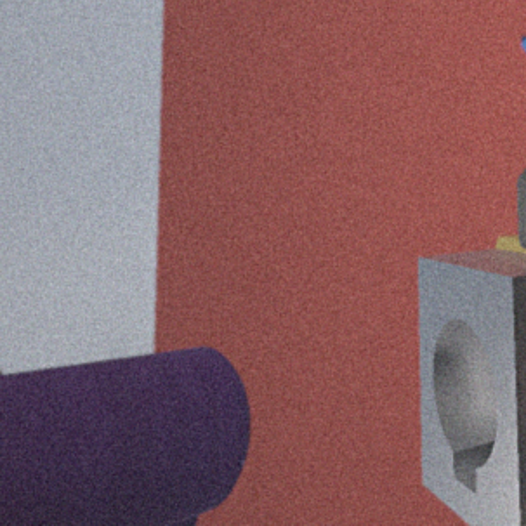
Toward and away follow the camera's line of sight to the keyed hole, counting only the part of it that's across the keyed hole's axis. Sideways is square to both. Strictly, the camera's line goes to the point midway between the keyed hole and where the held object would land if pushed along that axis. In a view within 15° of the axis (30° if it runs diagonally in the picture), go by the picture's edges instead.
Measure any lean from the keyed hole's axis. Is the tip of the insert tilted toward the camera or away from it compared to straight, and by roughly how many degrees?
Away from the camera, 24.4°
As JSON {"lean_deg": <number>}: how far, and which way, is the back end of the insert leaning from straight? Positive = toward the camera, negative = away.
{"lean_deg": 24.4}
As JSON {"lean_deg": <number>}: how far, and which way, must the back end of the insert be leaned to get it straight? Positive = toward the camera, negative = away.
{"lean_deg": -24.4}
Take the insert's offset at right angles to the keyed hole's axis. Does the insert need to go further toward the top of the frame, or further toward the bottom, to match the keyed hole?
Further toward the bottom
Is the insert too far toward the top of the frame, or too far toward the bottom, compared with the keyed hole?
Too far toward the top
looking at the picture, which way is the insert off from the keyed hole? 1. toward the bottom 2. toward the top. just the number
2
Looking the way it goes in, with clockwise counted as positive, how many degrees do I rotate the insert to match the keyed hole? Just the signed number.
-7.9
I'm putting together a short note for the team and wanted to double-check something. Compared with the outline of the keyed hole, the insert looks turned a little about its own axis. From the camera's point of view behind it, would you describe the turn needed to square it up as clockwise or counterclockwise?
Counterclockwise
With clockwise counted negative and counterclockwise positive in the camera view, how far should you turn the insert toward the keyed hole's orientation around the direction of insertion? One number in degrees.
+7.9°
